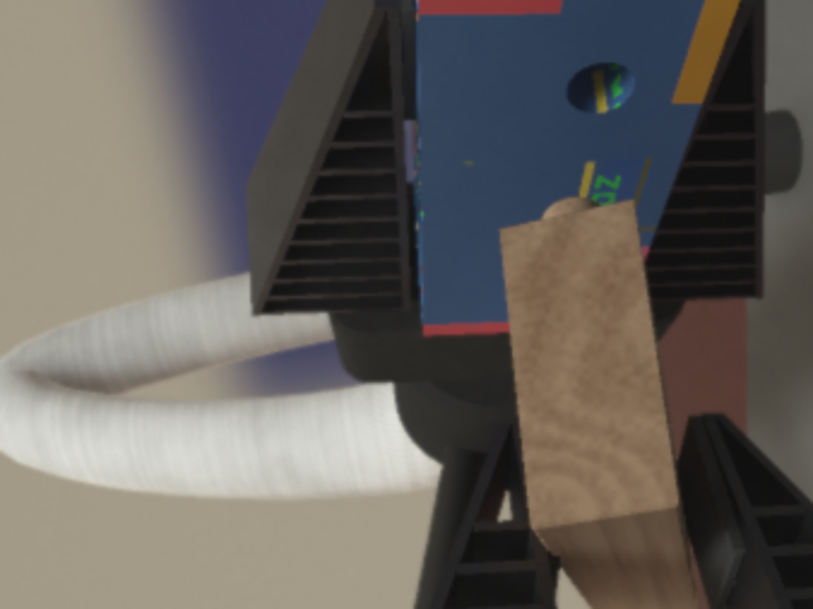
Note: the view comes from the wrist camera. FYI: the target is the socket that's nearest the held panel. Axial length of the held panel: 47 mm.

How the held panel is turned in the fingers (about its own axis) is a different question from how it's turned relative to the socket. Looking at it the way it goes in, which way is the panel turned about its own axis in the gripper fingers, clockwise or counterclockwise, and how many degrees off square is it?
17° counterclockwise

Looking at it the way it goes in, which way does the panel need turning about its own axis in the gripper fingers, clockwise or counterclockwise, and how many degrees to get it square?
17° clockwise

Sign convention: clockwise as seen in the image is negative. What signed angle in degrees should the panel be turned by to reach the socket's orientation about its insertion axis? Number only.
-17

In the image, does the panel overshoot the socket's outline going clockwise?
No.

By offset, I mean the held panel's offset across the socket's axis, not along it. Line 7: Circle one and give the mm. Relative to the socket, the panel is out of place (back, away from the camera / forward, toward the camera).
Back, away from the camera, 6.2 mm
